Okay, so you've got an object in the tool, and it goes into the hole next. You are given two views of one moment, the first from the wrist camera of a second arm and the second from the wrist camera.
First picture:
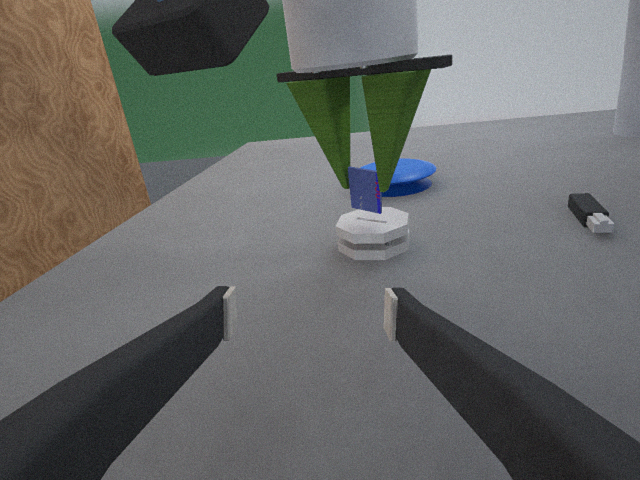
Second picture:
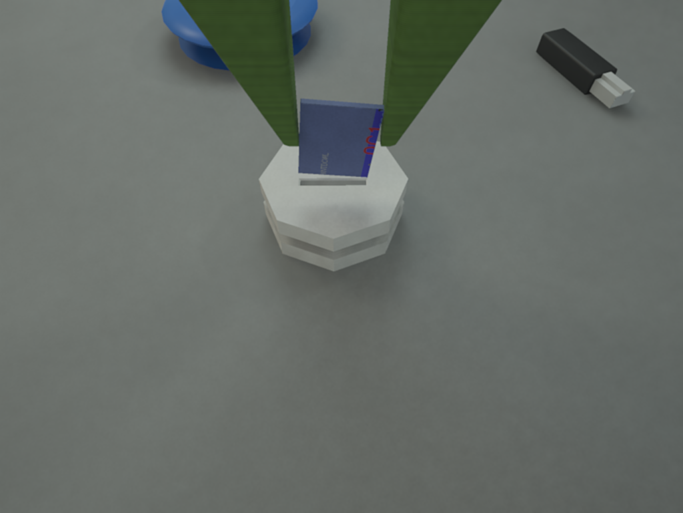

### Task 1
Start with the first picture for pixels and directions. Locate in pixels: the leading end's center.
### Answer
[366, 210]
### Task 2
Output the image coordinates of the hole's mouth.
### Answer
[371, 220]
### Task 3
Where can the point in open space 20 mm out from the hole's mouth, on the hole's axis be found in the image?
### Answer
[369, 194]
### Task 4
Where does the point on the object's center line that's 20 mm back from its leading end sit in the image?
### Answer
[364, 185]
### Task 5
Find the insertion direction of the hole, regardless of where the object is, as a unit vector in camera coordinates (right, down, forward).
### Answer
[0.12, 0.91, 0.40]
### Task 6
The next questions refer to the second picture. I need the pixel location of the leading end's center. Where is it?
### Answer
[333, 173]
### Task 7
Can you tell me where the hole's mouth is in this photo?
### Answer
[333, 181]
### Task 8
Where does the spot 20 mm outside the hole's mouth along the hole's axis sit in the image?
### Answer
[332, 139]
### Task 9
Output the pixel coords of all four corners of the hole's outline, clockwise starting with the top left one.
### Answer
[300, 179], [366, 179], [366, 184], [299, 184]
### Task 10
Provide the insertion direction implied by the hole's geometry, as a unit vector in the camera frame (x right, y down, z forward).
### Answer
[-0.01, 0.57, 0.82]
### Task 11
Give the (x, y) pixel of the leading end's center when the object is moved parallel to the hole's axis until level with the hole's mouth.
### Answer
[333, 192]
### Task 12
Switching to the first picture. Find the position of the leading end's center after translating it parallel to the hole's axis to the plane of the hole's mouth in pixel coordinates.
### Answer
[367, 222]
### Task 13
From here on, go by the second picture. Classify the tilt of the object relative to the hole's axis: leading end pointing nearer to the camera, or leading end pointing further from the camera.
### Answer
further
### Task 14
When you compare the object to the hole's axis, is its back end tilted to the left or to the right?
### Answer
right
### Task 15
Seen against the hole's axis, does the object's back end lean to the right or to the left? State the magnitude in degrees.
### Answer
5.4° right
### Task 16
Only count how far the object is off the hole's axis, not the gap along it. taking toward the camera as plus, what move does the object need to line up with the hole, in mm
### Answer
-5.4 mm
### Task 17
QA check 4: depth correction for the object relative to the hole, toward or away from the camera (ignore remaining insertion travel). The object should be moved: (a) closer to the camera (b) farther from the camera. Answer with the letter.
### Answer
b
